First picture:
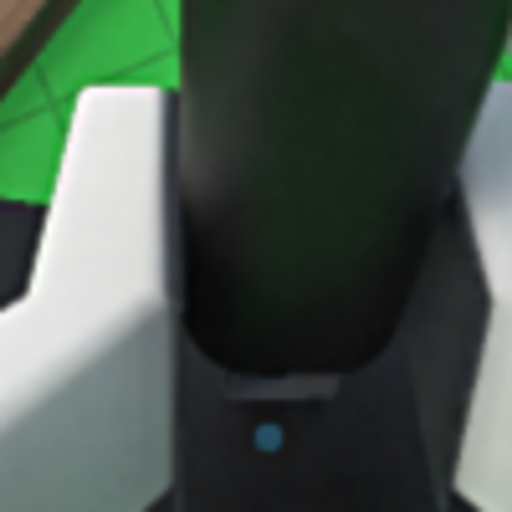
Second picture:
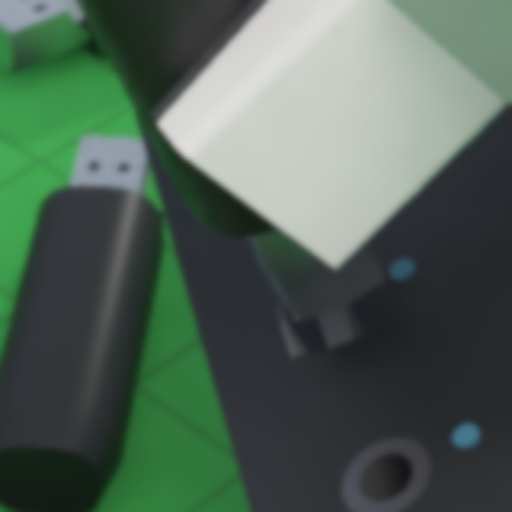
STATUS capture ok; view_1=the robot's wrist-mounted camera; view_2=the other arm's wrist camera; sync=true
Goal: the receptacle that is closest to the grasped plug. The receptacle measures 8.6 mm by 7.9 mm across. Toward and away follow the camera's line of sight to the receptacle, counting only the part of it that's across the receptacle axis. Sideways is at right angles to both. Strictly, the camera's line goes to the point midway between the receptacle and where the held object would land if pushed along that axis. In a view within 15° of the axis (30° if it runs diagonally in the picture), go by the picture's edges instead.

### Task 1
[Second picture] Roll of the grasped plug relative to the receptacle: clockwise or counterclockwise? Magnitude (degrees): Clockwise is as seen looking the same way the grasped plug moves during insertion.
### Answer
13° counterclockwise
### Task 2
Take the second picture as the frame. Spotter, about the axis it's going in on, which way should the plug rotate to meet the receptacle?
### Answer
Clockwise
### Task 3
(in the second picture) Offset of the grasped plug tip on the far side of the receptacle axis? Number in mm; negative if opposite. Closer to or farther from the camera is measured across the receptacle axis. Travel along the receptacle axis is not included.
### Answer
-0.6
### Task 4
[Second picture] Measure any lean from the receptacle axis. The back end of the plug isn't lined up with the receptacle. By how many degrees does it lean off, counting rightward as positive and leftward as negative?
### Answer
+5°
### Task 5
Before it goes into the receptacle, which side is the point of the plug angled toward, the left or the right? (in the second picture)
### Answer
It's angled toward the left.
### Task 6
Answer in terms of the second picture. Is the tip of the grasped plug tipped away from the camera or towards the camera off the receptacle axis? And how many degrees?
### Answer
5° towards
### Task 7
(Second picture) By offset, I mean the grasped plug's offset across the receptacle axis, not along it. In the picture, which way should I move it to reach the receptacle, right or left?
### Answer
left
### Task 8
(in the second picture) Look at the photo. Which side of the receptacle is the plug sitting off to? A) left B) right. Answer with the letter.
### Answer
B
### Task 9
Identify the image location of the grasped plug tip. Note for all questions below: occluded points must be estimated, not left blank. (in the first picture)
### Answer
(276, 353)
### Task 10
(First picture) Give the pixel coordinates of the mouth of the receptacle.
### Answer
(284, 359)
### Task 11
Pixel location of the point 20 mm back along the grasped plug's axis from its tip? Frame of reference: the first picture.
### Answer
(297, 235)
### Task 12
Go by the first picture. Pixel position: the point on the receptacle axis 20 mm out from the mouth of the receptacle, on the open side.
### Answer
(282, 224)
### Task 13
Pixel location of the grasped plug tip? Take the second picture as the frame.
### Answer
(326, 281)
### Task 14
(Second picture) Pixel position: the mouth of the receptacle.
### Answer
(327, 309)
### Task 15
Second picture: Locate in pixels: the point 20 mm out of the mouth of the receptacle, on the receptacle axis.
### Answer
(221, 146)
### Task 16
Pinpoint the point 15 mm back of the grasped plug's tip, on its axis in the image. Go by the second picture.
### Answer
(255, 142)
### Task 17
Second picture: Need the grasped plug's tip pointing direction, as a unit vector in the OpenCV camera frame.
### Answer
[0.32, 0.70, 0.63]
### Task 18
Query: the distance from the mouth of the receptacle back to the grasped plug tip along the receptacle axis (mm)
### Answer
3.1
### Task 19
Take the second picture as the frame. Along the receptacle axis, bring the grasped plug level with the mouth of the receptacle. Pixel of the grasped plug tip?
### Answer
(341, 306)
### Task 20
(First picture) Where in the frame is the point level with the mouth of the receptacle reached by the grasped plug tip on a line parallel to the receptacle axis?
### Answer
(277, 371)
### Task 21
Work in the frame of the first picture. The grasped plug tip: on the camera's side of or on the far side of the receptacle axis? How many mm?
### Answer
1.1 mm to the camera's side
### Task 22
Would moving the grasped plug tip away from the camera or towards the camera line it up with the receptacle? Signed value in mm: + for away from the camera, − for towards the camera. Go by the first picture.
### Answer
1.1
